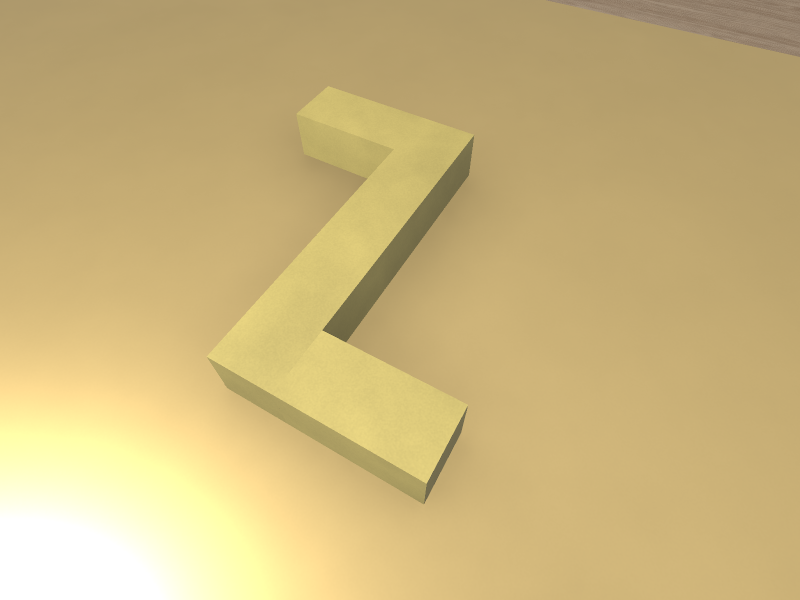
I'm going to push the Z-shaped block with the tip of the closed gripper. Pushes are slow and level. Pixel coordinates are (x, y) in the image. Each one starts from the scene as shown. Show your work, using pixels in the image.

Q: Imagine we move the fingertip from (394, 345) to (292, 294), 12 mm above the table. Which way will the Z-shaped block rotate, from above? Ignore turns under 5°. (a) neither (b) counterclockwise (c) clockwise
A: Center of mass: (365, 247)
Looking along the push, its line passes 36 mm left of the center of mass.
Pushing on the left turns it clockwise.
Answer: c

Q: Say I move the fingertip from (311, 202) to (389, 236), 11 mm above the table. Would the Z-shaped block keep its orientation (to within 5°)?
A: Center of mass: (365, 247)
Looking along the push, its line passes 12 mm left of the center of mass.
Pushing on the left turns it clockwise.
Answer: No

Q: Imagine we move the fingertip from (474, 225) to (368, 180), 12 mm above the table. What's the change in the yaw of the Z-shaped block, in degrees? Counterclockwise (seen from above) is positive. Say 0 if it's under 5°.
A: Center of mass: (365, 247)
Looking along the push, its line passes 37 mm right of the center of mass.
Pushing on the right turns it counterclockwise.
Answer: 28

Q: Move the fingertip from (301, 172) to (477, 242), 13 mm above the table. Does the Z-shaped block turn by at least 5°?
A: Center of mass: (365, 247)
Looking along the push, its line passes 26 mm left of the center of mass.
Pushing on the left turns it clockwise.
Answer: Yes

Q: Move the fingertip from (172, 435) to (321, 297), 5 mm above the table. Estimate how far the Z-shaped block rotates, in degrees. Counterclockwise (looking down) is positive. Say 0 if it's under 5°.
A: Center of mass: (365, 247)
Looking along the push, its line passes 1 mm left of the center of mass.
That leaves almost no lever to turn it.
Answer: 0
